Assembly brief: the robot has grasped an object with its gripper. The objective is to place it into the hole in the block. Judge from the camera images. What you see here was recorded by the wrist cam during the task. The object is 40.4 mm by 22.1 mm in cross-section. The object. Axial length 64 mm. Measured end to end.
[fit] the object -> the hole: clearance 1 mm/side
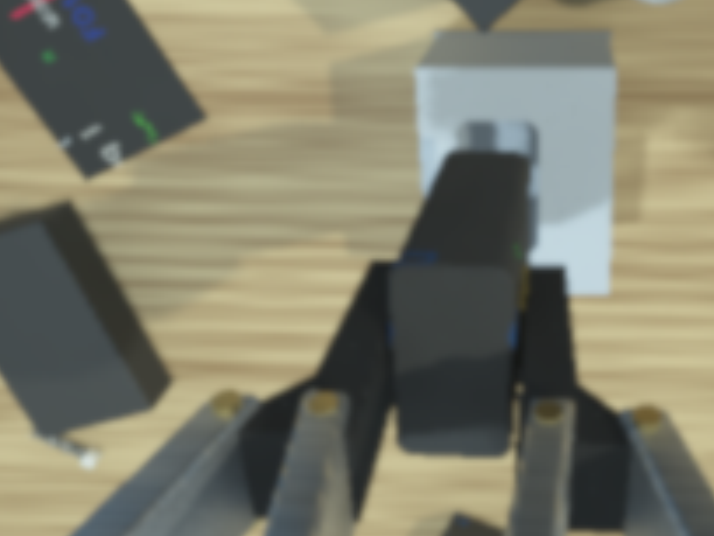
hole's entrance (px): (498, 188)
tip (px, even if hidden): (486, 224)
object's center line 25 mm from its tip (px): (475, 269)
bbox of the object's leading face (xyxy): [445, 151, 528, 293]
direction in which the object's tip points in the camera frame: [0.04, -0.34, 0.94]
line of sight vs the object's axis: 25°
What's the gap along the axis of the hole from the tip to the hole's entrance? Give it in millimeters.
Hard to tell from this far: about 13 to 38 mm. A closer look would settle it.
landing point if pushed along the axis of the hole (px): (497, 174)
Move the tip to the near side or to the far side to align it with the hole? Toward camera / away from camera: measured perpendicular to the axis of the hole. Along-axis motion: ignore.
far side
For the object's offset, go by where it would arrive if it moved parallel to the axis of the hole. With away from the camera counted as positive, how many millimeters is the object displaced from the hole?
-5 mm
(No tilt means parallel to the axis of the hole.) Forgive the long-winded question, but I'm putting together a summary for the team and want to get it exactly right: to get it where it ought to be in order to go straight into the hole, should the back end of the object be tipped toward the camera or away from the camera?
Away
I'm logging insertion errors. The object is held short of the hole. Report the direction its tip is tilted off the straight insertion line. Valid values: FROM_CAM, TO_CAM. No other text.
FROM_CAM
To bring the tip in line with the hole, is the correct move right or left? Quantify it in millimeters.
1 mm right
